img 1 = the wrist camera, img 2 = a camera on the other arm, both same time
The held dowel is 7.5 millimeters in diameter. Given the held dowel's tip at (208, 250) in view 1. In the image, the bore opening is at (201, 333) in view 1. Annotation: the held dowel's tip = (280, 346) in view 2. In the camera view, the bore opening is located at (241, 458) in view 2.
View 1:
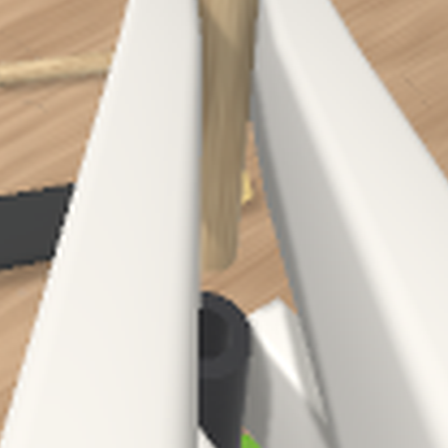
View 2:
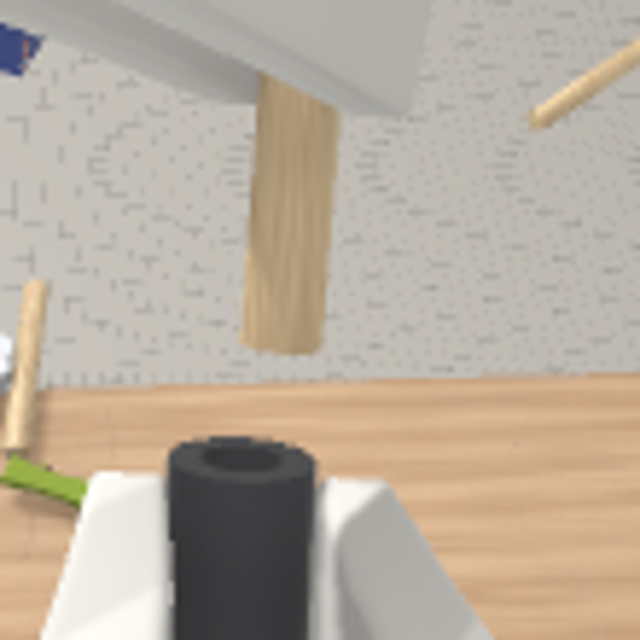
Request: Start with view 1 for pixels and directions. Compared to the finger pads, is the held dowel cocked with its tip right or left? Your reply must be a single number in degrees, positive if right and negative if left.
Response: 0
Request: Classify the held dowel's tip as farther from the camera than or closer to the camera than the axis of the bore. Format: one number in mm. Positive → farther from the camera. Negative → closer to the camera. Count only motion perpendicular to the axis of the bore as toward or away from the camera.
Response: 5
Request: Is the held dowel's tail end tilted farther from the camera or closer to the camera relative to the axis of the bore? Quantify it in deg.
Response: 4° farther
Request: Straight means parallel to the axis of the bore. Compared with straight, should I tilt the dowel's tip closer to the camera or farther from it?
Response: Farther from the camera.
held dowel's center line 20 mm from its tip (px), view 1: (217, 127)
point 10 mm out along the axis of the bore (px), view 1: (205, 279)
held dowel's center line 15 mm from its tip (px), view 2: (293, 180)
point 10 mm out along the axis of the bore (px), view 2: (246, 349)
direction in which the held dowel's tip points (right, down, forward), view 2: [-0.06, 0.99, 0.13]
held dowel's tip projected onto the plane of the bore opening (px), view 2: (275, 446)
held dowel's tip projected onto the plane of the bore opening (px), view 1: (204, 300)
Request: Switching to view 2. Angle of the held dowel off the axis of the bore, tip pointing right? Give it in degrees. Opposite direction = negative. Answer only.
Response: -2
